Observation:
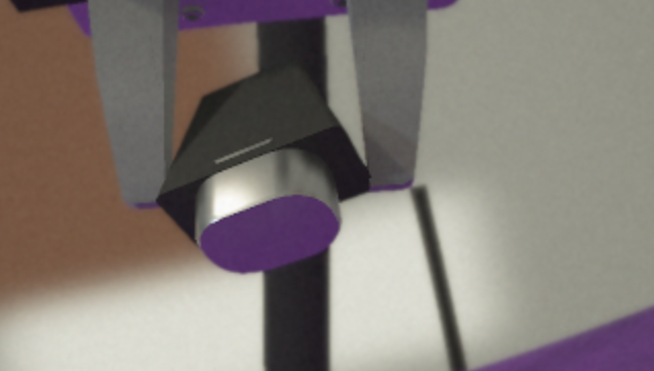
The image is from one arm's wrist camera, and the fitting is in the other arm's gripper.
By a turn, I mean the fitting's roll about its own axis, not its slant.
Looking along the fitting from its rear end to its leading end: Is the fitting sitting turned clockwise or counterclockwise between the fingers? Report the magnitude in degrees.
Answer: 19° clockwise
